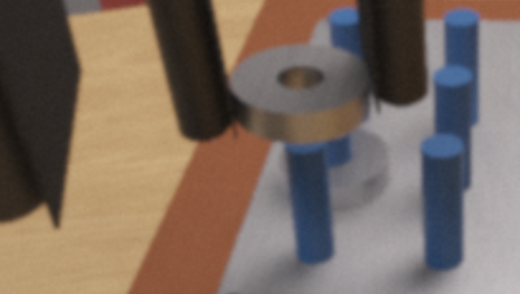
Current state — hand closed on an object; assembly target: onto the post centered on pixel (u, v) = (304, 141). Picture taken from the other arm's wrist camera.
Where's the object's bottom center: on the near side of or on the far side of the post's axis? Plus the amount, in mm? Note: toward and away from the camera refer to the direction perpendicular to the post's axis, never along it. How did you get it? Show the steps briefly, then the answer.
Bottom at [301, 107], post at [304, 141]
Gap along the axis ≈ 18.2 mm
Pushed straight on, it lands at [308, 170]
Its miss has a component of 29.5 px to the near side
Scale that way ≈ 2.2 px/mm
Offset = 29.5 / 2.2 = 13.4 mm
So: 13.4 mm to the near side
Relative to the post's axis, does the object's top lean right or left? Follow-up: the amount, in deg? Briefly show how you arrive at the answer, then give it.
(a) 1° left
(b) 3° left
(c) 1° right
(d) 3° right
Bottom at [301, 107]
10 mm back along its center line: [300, 70]
If it were straight, that would be at [298, 70]
The difference has a component of 2.1 px right
At about 4.32 px/mm, that's 2.1 / 4.32 = 0.5 mm
Its top leans asin(0.5 / 10) = 3° that way, so its bottom points left
So: d
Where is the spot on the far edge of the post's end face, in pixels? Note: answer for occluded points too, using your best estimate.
[303, 130]
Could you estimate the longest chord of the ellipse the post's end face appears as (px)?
42
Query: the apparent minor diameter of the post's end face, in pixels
23
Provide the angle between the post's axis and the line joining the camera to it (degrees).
57
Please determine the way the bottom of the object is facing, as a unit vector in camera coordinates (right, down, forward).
[0.02, 0.82, 0.57]
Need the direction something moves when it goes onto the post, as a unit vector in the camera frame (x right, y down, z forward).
[0.07, 0.81, 0.58]
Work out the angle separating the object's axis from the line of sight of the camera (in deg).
59
